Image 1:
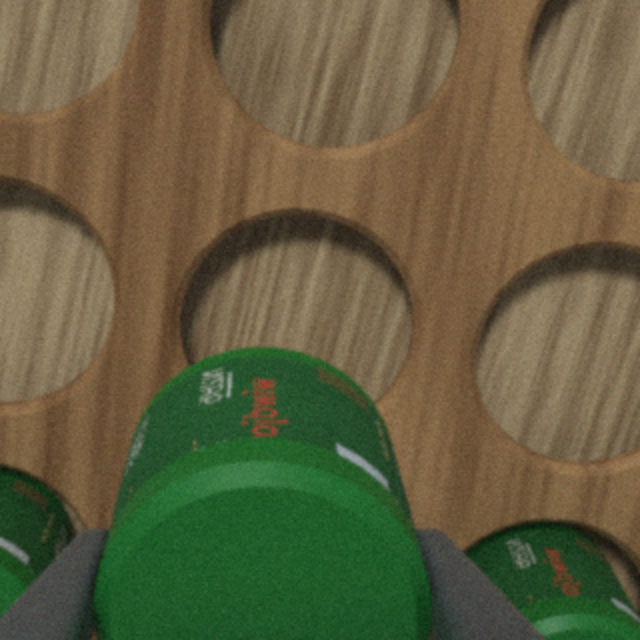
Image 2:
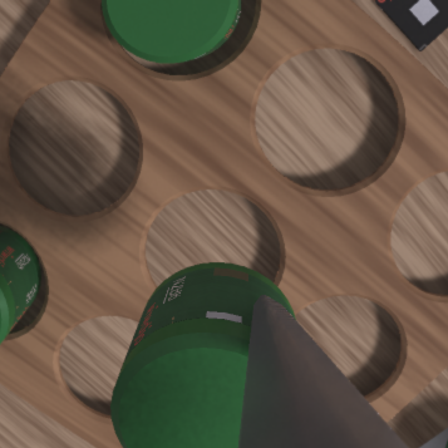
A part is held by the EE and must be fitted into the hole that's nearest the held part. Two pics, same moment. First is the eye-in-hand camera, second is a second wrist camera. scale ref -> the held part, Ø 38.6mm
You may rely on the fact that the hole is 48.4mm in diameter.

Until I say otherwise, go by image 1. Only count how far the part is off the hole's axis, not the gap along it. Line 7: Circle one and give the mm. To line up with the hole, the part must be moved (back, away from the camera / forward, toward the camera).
Back, away from the camera, 3.3 mm
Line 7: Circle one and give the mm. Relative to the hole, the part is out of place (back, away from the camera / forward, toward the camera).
Forward, toward the camera, 3.3 mm
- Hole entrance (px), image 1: (296, 330)
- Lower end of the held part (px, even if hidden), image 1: (261, 465)
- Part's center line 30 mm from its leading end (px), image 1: (262, 581)
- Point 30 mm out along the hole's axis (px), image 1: (302, 388)
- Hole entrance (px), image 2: (211, 257)
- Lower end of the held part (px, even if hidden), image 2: (219, 332)
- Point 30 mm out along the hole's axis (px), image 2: (204, 292)
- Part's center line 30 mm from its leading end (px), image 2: (210, 400)
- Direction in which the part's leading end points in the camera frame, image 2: [0.02, -0.42, 0.91]
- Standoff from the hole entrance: 65.2 mm
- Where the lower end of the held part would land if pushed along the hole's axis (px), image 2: (230, 244)
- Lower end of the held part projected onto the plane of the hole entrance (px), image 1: (260, 317)
